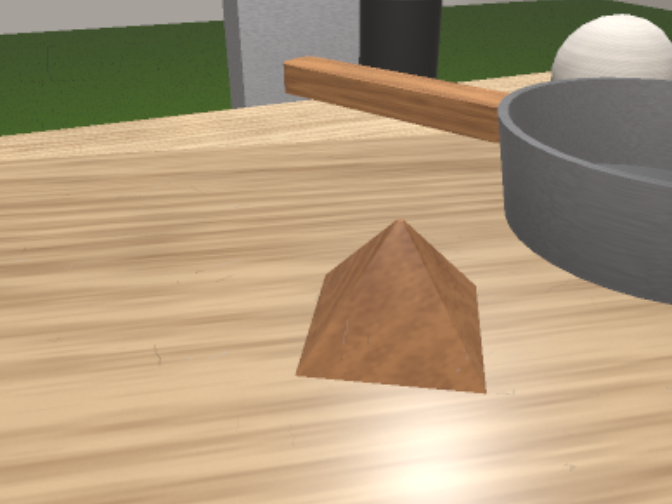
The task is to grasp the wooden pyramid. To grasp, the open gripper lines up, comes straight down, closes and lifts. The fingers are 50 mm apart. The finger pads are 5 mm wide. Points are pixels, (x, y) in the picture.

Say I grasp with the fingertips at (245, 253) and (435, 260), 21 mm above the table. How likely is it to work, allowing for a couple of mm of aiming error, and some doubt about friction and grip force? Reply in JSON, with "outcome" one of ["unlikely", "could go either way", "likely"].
{"outcome": "could go either way"}
